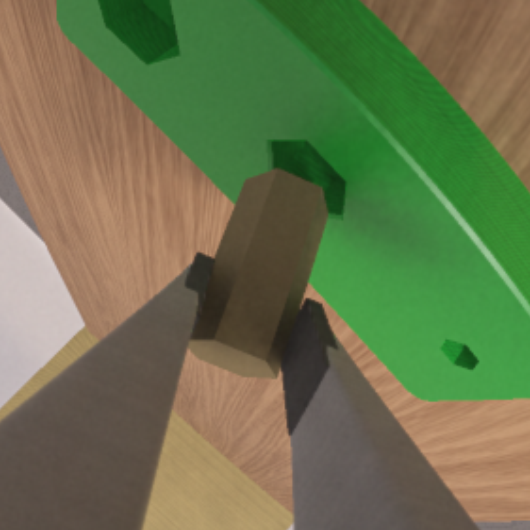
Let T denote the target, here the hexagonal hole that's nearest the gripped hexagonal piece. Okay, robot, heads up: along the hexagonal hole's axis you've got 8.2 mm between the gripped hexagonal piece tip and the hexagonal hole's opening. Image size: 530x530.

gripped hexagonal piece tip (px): [287, 197]
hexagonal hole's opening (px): [305, 180]
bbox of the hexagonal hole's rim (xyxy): [269, 142, 343, 216]
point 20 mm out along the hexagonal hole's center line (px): [259, 225]
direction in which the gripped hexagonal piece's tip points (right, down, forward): [0.34, -0.87, 0.37]
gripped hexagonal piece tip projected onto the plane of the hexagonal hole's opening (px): [305, 179]
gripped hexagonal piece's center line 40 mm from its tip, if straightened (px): [185, 298]
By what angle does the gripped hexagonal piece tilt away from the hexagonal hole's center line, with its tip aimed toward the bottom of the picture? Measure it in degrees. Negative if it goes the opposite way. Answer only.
-22
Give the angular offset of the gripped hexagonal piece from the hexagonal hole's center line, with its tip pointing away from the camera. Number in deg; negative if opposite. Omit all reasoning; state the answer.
5
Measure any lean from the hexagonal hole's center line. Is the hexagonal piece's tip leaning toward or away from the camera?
It's leaning away from the camera.
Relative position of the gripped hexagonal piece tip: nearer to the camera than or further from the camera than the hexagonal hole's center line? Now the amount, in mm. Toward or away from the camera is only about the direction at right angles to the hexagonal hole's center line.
nearer, 0.1 mm
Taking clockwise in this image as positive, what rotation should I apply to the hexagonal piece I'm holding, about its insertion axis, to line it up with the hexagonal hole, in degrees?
+9°
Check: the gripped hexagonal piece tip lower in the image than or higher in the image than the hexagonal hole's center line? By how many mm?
0.0 mm
